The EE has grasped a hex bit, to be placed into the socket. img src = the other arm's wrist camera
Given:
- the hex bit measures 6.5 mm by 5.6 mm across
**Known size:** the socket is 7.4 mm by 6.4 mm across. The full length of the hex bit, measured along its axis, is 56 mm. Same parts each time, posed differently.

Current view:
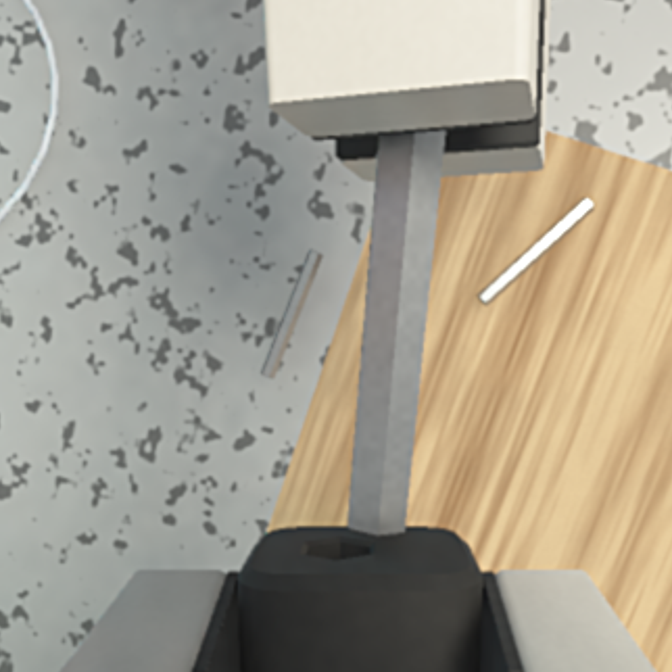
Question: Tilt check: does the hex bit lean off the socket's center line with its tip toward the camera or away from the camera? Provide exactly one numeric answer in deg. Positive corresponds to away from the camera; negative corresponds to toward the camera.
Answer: +3
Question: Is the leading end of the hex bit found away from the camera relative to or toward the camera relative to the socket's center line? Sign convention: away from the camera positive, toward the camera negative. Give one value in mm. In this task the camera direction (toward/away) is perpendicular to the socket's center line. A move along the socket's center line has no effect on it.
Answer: 0

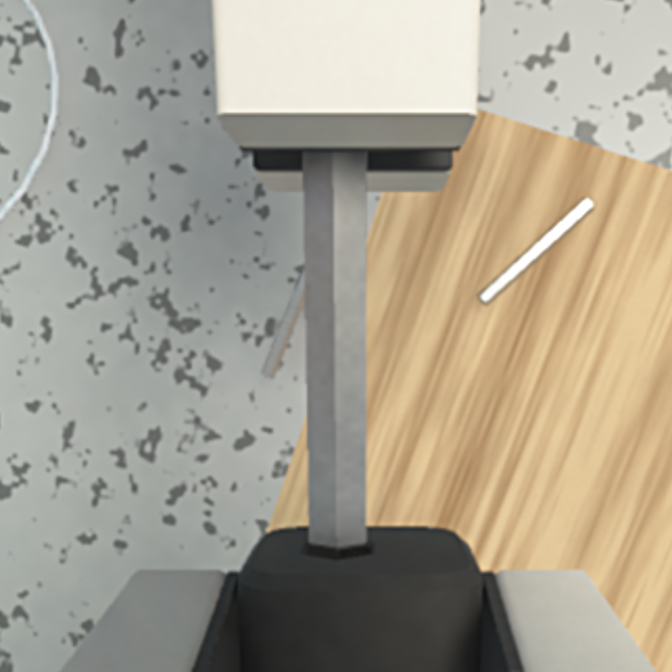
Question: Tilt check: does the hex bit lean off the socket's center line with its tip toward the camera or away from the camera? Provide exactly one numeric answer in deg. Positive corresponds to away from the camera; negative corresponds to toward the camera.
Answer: 0
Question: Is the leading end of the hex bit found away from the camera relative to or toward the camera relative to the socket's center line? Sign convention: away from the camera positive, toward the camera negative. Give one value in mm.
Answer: 0

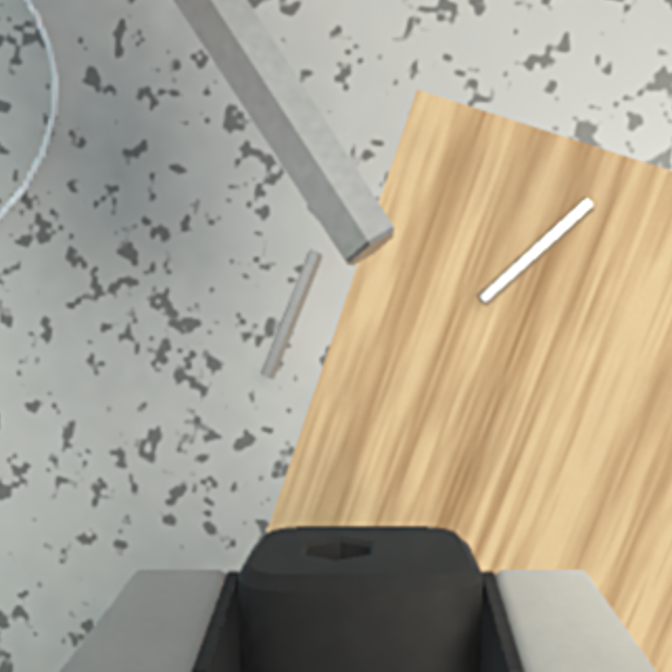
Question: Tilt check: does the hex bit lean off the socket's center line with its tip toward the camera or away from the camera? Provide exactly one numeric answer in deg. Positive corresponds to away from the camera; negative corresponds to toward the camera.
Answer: -4
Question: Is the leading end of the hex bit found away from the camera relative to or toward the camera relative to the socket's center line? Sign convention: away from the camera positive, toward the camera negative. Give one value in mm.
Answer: +3

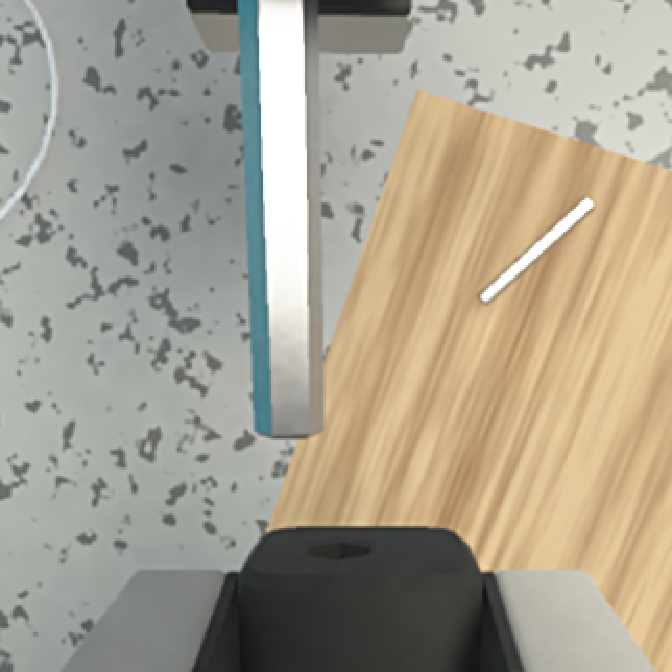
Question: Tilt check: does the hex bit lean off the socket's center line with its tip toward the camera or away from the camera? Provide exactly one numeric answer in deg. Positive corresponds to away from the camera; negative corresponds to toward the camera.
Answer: +2
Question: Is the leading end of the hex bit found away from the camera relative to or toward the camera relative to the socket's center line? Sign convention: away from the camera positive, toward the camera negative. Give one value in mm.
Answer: -4

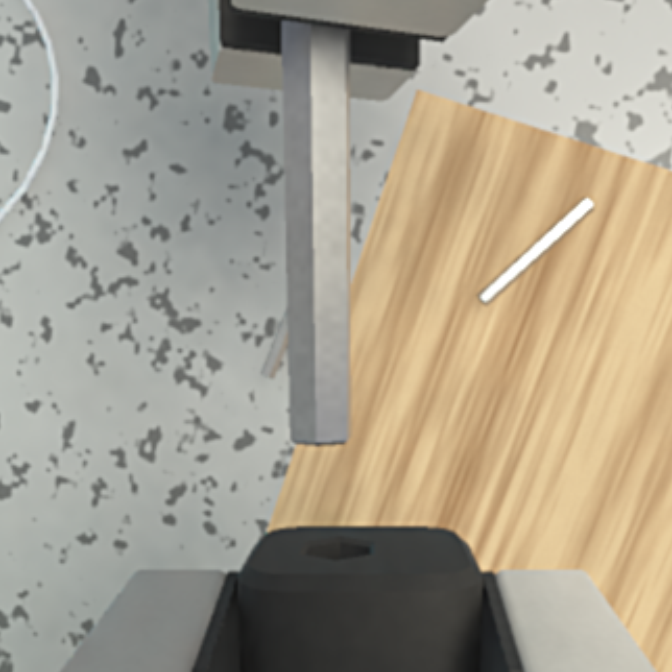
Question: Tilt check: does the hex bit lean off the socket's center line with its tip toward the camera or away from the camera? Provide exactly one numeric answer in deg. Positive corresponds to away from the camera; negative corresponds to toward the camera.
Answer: 0
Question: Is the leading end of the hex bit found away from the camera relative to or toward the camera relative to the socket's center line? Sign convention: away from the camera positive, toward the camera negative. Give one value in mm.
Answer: 0

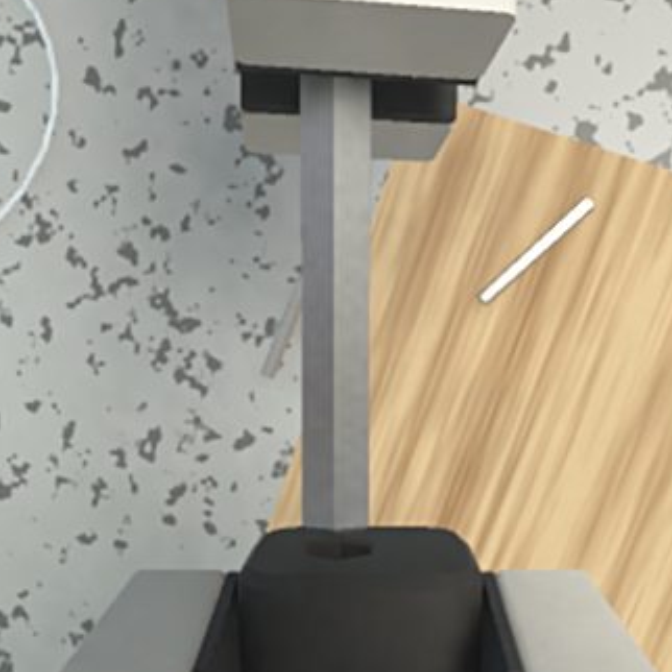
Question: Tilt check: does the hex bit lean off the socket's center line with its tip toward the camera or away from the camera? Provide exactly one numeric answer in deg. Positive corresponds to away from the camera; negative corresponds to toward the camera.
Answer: -6
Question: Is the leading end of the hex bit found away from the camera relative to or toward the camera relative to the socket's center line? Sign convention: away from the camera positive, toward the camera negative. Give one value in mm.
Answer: -10

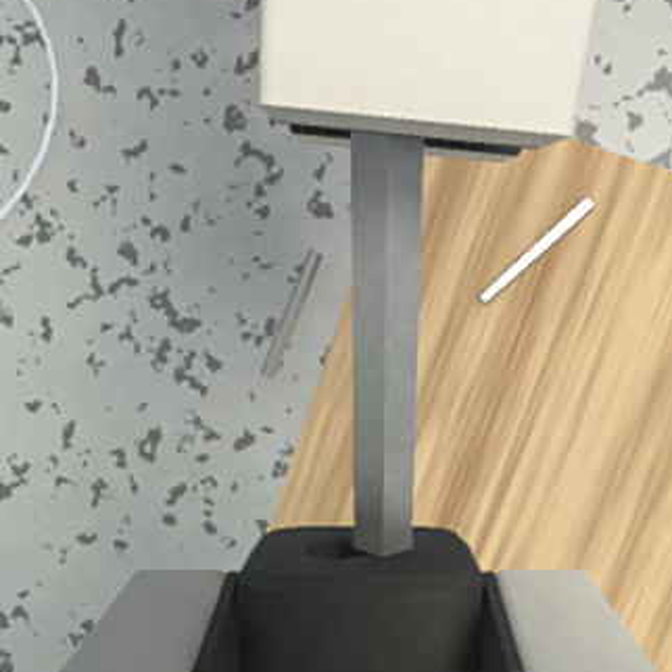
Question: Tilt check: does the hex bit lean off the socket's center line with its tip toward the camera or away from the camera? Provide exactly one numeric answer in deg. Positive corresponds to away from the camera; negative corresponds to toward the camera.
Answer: +13
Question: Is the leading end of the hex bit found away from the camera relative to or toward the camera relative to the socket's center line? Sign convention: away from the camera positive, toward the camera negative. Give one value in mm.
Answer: -1

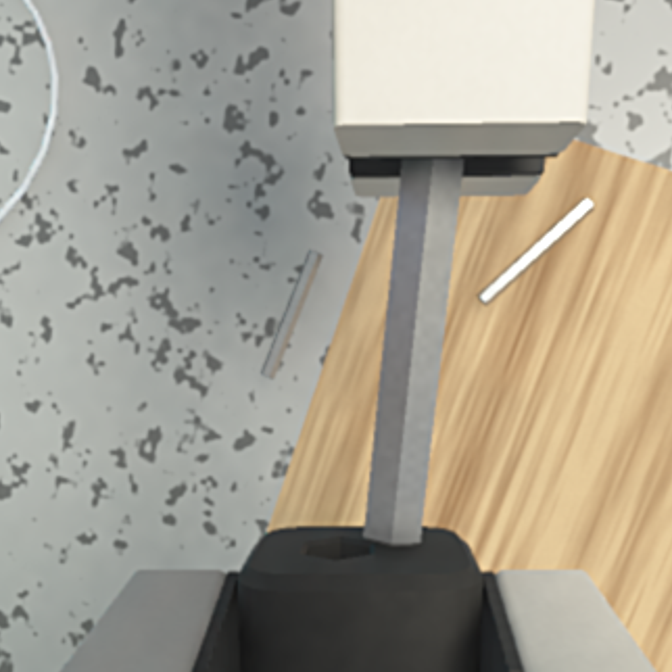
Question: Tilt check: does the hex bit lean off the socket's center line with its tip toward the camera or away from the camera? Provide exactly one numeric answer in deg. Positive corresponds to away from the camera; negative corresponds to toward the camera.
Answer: -2
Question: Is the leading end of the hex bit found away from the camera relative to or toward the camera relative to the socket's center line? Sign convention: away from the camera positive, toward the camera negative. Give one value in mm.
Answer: 0
